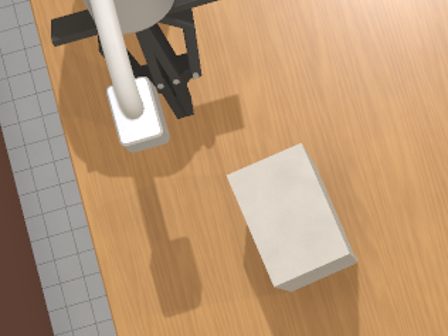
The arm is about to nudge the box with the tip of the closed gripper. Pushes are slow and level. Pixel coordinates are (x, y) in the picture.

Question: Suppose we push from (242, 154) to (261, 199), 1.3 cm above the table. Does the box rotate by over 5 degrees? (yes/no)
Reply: yes
